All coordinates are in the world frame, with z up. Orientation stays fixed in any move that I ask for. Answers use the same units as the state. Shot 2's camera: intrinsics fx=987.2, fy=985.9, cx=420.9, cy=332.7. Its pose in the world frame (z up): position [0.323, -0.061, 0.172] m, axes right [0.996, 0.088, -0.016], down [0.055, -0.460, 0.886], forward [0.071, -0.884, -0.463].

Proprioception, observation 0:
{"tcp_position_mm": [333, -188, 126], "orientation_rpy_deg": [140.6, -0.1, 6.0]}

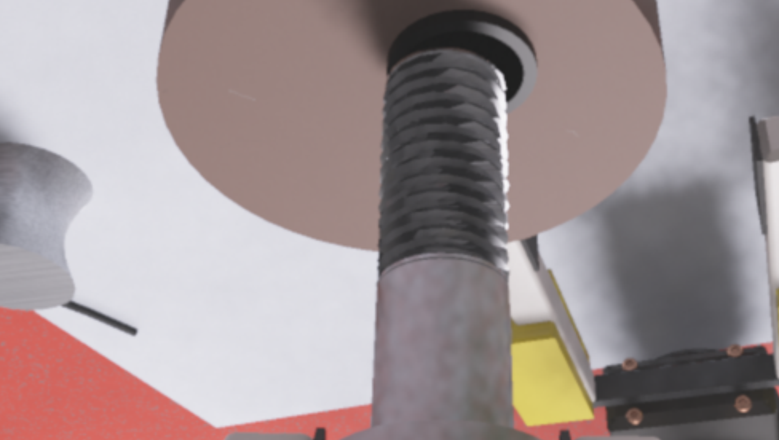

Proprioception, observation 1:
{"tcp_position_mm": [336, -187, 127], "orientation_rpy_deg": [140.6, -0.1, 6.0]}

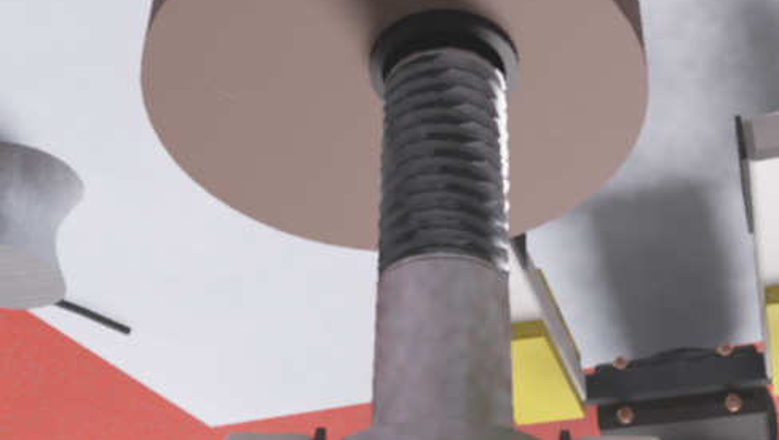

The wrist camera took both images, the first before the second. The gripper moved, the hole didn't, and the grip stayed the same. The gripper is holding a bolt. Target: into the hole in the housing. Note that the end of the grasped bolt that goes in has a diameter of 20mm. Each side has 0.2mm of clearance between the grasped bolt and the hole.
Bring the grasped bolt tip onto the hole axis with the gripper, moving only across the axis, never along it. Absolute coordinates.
[336, -187, 127]
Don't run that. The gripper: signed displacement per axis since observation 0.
[3, 1, 1]
